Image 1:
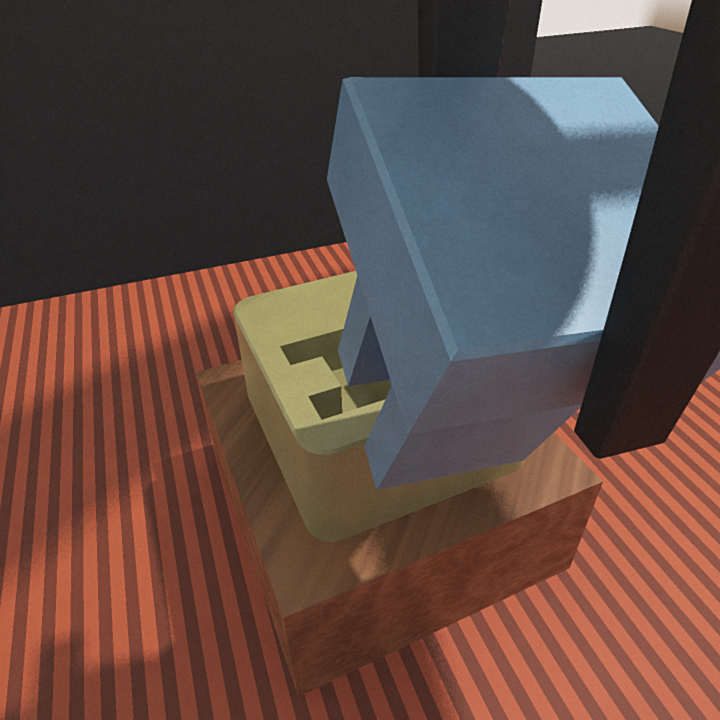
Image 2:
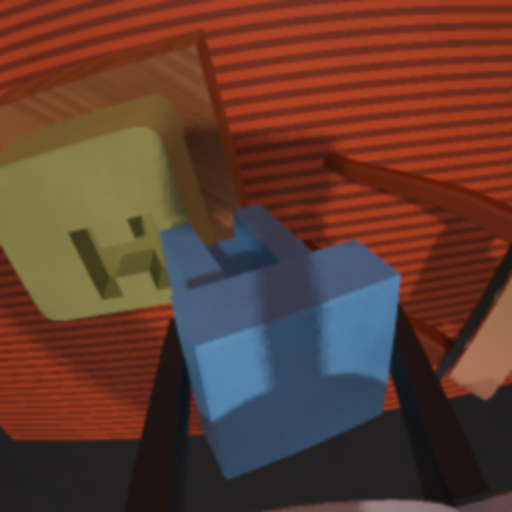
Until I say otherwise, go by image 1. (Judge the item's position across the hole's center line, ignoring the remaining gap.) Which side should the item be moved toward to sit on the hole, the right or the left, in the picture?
left
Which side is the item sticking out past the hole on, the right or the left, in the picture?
right
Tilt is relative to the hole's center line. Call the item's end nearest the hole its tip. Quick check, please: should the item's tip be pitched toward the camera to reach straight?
Yes
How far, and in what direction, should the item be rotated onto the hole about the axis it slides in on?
8.2 degrees counterclockwise
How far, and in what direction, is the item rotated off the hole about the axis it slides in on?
8.2 degrees clockwise
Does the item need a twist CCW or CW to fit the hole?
It needs an 8.2° twist CCW.
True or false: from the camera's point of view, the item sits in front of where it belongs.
True
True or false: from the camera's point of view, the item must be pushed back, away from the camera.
True
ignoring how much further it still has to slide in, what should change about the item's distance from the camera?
make it farther
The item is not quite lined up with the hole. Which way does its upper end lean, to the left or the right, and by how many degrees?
To the right, 11.4°
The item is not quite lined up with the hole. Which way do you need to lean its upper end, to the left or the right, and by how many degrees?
To the left, 11.4°
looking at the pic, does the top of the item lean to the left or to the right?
right
